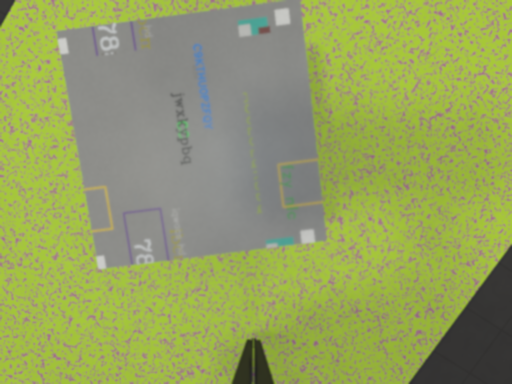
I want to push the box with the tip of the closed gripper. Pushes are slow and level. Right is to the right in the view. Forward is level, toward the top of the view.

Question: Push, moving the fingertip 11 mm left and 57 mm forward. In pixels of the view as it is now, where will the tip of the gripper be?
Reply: (225, 207)

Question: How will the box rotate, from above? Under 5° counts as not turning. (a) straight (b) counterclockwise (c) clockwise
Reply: a

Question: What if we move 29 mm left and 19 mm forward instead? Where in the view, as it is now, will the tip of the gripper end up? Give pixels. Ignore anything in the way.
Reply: (180, 301)

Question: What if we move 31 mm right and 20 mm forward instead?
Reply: (330, 298)
